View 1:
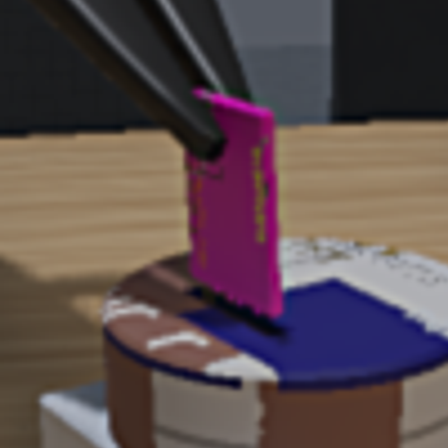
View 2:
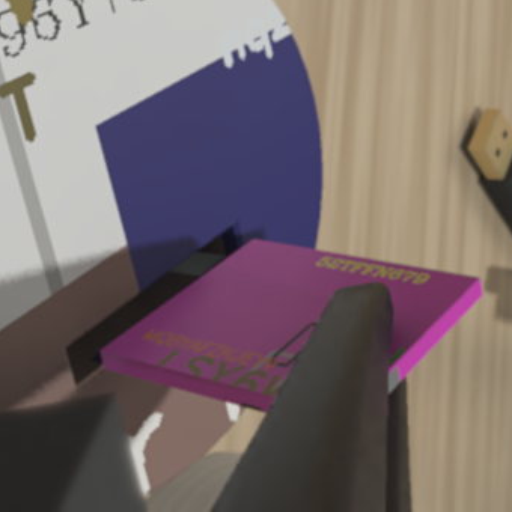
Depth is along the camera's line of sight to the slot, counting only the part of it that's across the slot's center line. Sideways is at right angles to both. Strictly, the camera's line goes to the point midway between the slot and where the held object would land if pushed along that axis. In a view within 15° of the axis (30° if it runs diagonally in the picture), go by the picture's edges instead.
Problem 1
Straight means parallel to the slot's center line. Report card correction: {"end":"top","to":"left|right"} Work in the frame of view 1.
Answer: {"end":"top","to":"right"}

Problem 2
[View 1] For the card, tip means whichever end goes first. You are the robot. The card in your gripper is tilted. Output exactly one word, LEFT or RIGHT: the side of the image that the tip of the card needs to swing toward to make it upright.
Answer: LEFT

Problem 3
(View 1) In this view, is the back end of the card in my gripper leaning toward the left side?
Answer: Yes
